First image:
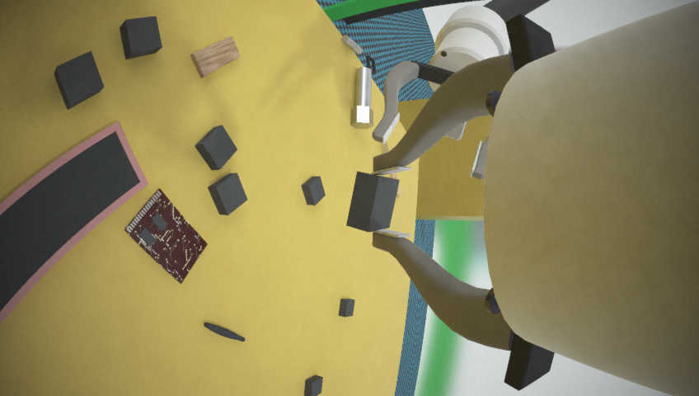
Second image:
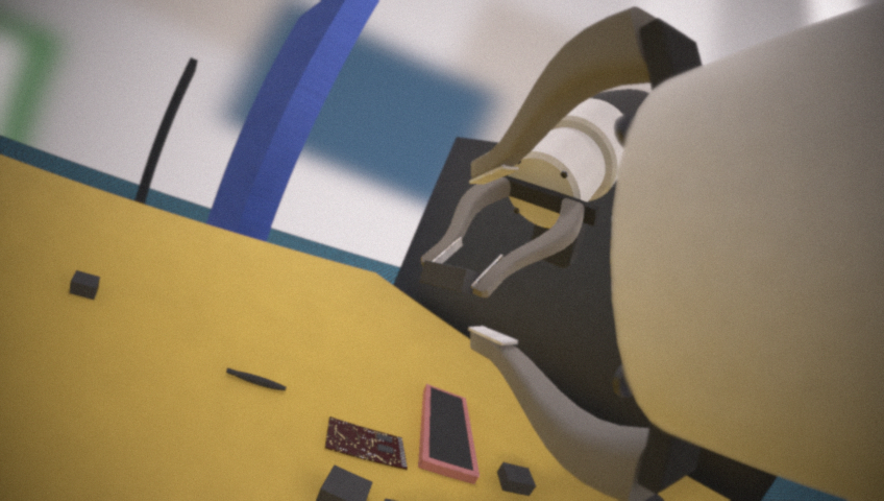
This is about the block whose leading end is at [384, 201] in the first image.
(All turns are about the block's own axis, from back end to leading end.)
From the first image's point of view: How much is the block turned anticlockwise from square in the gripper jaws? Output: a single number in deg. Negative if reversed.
-12
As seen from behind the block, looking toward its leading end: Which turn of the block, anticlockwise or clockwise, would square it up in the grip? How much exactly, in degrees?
anticlockwise, 12°
